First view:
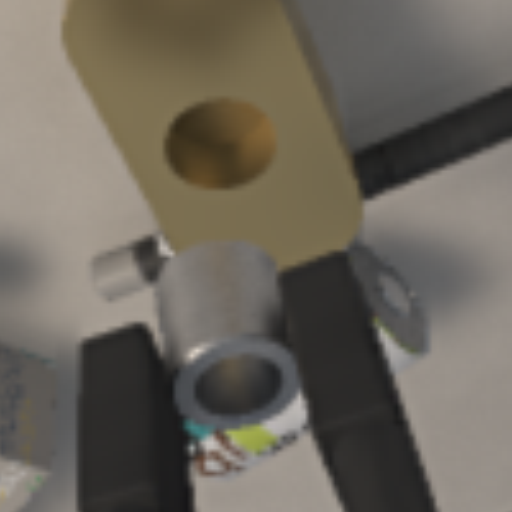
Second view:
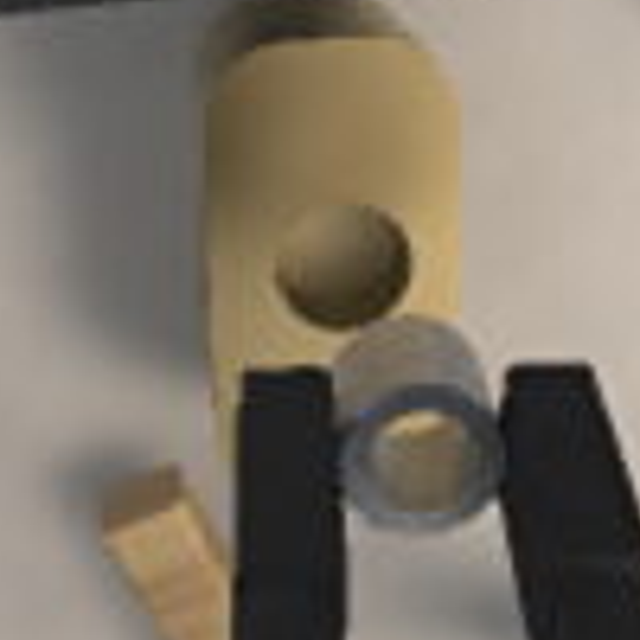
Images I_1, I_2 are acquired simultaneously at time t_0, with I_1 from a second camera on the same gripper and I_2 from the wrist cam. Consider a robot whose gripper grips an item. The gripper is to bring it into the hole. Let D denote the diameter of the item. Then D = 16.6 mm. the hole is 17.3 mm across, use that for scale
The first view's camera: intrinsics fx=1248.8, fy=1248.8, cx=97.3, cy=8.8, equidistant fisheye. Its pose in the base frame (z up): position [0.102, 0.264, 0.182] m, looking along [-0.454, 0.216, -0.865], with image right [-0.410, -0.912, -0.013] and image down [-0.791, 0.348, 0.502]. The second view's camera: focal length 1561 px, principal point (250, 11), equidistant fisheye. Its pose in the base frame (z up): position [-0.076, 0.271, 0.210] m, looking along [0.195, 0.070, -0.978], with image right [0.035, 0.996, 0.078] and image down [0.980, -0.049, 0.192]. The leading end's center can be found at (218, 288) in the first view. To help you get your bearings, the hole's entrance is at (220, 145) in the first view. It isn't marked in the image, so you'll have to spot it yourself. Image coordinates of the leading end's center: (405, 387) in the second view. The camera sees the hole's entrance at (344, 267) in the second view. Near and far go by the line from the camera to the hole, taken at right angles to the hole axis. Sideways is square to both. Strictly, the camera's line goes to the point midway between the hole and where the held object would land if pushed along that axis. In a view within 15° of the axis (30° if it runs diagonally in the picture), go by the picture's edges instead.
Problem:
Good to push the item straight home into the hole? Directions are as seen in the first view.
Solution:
No. Tilt the item's tail end 4.4 degrees left, pivoting on its leading end. Shift the item 2 mm right and 1 mm to the far side. Then guide it straight in.
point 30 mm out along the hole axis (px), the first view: (235, 279)
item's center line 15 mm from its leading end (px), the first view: (235, 369)
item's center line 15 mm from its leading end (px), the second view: (419, 451)
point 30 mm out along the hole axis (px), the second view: (382, 365)
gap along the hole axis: 32 mm
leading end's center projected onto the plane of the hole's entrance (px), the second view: (360, 278)
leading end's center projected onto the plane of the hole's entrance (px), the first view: (204, 142)
